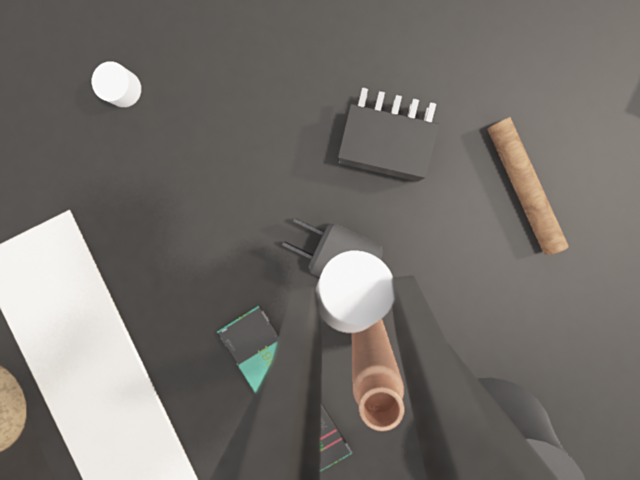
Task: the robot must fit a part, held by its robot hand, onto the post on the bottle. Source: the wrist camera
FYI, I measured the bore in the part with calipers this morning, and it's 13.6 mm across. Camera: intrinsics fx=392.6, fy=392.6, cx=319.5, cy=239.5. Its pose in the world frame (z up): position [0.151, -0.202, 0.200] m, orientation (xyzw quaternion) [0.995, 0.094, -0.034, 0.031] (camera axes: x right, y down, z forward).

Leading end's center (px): (348, 298)
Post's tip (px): (381, 409)
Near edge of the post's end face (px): (379, 388)
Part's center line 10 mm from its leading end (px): (356, 288)
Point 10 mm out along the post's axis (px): (384, 428)
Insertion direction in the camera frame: [0.07, -0.05, 1.00]
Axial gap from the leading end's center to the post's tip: 6.8 mm
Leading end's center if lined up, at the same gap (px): (383, 421)
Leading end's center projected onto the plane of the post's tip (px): (348, 293)
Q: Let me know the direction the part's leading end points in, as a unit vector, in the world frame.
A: [-0.10, -0.44, -0.89]
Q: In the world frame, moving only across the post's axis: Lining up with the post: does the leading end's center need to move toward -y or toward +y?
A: -y
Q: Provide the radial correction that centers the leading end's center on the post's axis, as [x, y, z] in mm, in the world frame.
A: [15.7, -31.5, 0.0]
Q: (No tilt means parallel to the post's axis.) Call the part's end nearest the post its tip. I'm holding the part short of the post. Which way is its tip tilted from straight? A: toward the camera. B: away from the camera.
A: B
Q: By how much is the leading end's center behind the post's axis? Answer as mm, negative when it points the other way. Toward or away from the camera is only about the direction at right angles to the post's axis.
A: -34.9
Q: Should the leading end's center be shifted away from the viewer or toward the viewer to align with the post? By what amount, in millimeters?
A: Away, 34.9 mm
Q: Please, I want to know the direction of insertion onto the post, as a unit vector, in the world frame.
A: [0.00, 0.00, -1.00]
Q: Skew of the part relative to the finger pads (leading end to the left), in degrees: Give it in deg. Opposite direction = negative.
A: 13
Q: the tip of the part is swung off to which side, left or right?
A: left
